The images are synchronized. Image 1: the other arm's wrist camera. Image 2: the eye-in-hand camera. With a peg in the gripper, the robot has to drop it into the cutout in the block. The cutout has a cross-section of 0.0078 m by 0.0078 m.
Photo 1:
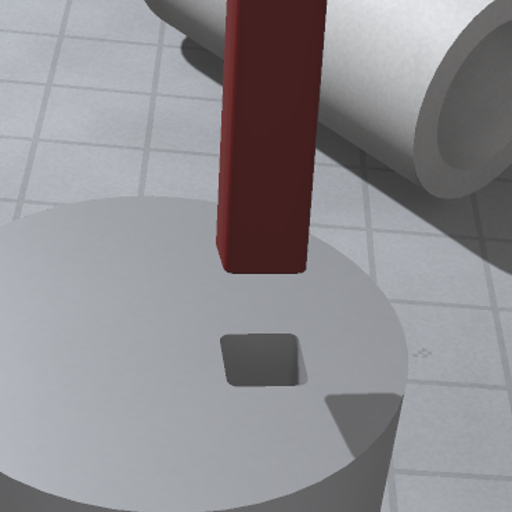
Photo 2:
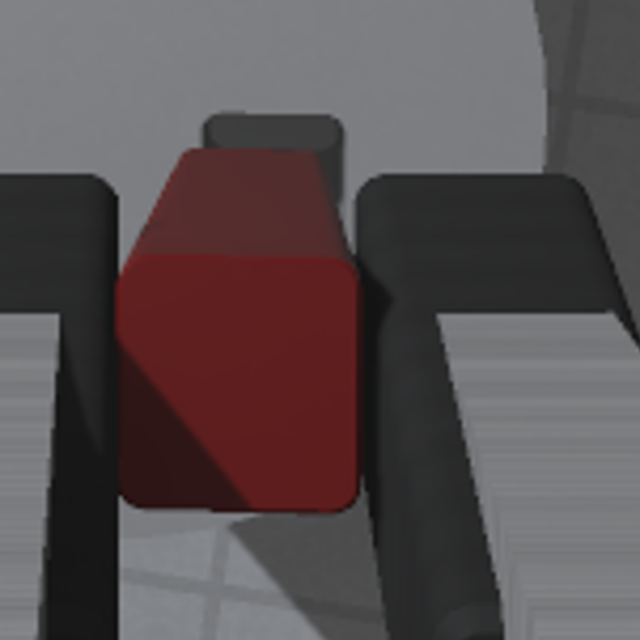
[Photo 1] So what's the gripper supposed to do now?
Swing the peg's tail end 2° right and 13° towards the camera, pivoting on its leading end. Move the peg 1 mm right and 1 mm towards the camera. Then slide it straight in.
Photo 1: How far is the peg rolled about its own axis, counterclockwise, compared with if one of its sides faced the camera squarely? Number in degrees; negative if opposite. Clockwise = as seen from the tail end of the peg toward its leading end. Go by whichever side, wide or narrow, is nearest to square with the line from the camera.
10
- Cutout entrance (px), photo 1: [263, 359]
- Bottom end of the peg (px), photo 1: [260, 257]
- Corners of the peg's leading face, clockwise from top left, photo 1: [214, 242], [293, 242], [307, 274], [224, 274]
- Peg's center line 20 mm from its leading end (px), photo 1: [273, 39]
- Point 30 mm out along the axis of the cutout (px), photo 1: [295, 80]
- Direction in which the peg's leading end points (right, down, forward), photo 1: [-0.08, 0.88, 0.47]
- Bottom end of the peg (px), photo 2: [250, 225]
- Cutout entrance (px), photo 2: [273, 185]
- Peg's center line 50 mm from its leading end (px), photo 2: [241, 349]
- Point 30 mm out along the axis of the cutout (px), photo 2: [270, 390]
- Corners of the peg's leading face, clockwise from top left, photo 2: [177, 147], [325, 150], [324, 304], [175, 300]
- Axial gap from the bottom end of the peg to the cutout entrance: 11 mm
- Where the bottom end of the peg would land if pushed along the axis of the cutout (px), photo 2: [253, 160]
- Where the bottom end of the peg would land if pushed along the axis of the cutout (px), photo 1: [250, 350]
